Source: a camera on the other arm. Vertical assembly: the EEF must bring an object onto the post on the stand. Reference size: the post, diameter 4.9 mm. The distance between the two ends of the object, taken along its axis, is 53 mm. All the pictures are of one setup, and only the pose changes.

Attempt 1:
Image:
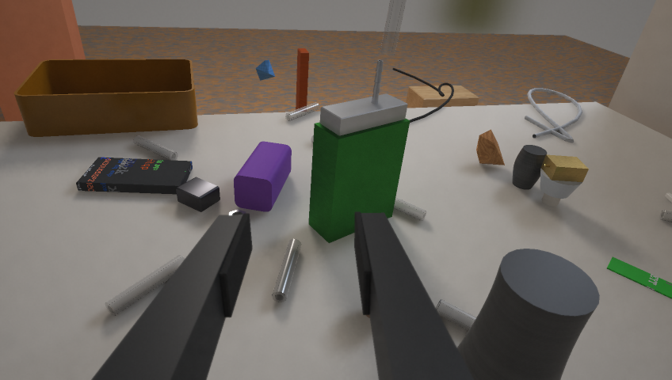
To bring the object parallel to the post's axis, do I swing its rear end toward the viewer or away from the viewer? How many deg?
5 degrees away

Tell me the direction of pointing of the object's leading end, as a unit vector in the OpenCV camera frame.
[-0.13, 0.78, 0.61]

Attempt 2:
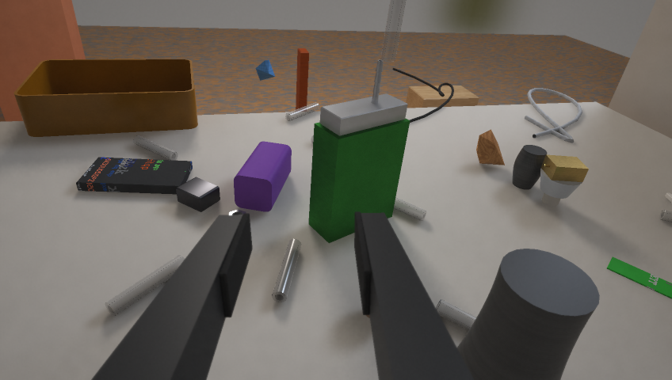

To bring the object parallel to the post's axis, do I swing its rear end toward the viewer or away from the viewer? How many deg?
1 degree away

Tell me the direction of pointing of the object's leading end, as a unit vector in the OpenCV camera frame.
[-0.10, 0.82, 0.56]

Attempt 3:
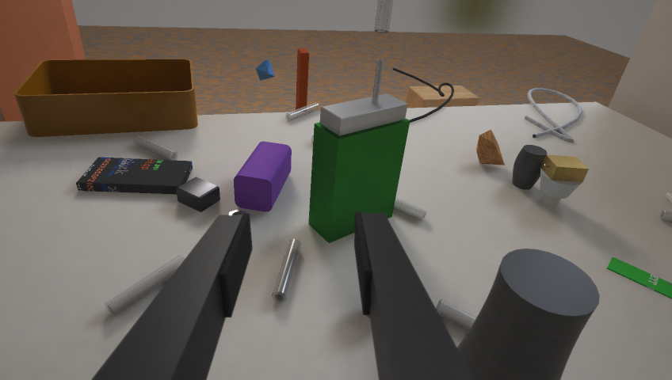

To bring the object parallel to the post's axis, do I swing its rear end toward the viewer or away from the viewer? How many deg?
0 degrees

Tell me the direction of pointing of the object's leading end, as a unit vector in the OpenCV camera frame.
[-0.09, 0.83, 0.54]

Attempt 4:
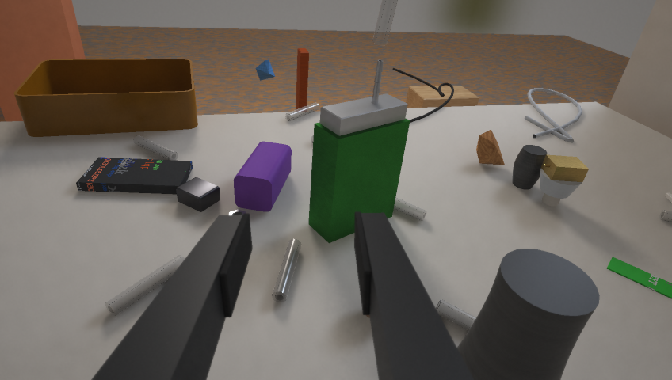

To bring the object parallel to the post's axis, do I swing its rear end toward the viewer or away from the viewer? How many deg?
5 degrees away

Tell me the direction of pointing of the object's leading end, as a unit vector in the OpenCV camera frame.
[-0.18, 0.77, 0.62]

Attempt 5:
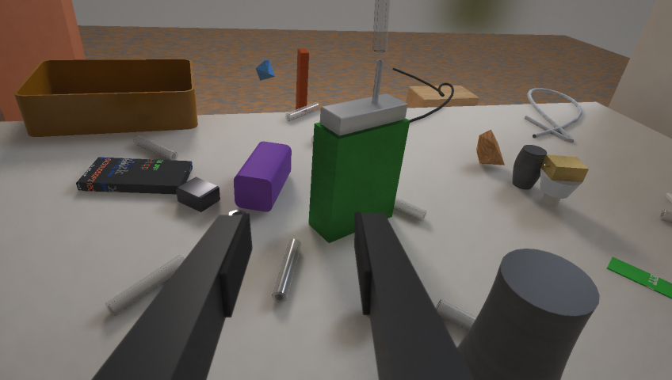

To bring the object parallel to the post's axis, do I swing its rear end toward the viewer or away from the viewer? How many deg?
4 degrees toward

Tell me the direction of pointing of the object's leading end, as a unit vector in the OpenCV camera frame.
[-0.02, 0.88, 0.47]

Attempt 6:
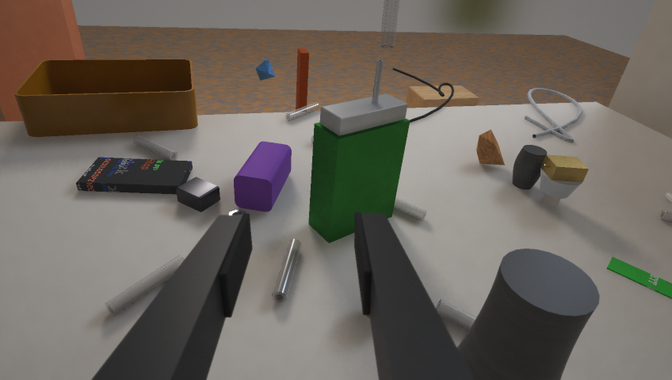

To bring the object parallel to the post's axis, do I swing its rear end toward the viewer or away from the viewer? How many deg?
4 degrees toward

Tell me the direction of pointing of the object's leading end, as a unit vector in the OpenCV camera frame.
[-0.06, 0.87, 0.48]

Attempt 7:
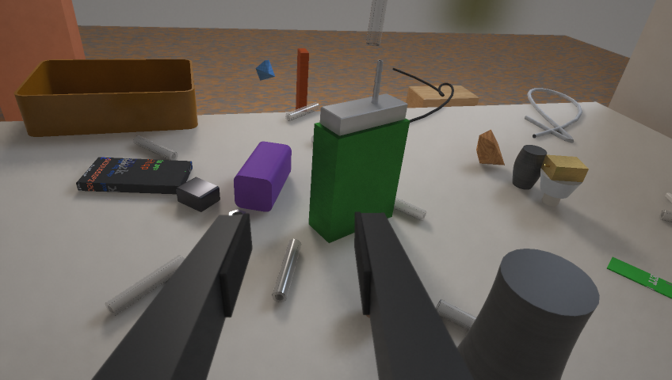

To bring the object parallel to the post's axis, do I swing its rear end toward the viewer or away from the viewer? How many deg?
2 degrees toward

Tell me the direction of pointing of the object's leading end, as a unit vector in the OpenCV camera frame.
[-0.12, 0.85, 0.51]

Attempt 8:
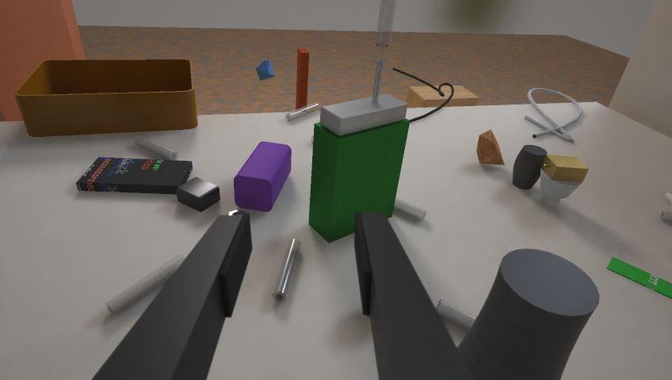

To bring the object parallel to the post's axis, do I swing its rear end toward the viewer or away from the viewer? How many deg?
0 degrees

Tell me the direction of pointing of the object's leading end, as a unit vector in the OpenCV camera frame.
[-0.08, 0.84, 0.54]
